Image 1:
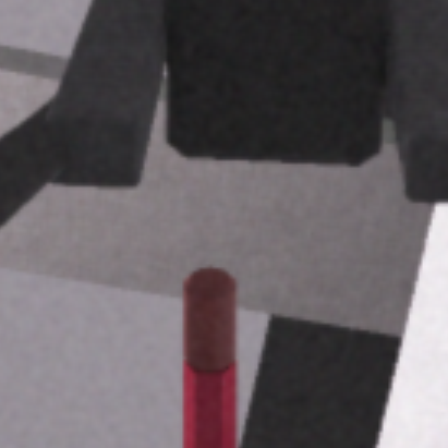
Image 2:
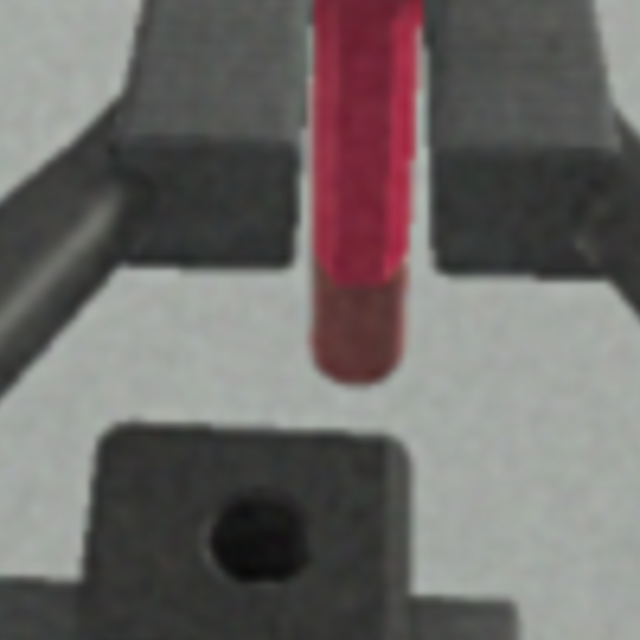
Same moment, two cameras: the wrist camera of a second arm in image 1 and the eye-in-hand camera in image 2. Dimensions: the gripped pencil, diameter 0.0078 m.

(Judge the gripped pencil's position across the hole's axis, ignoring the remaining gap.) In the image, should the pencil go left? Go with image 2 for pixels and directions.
Yes
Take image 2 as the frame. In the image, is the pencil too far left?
No
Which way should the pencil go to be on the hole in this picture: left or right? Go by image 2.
left
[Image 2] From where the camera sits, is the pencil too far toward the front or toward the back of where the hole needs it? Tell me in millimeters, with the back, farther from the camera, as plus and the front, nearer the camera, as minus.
+1.4 mm
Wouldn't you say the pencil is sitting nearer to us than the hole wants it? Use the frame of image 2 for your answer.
No
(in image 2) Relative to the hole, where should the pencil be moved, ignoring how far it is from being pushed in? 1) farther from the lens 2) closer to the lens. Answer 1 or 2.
2
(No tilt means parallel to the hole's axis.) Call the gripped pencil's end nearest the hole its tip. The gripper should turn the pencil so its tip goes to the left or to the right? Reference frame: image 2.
So the tip goes to the left.
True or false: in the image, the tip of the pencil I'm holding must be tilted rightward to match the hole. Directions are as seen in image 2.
False
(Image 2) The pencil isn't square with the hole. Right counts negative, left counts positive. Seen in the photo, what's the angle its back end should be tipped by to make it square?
-2°
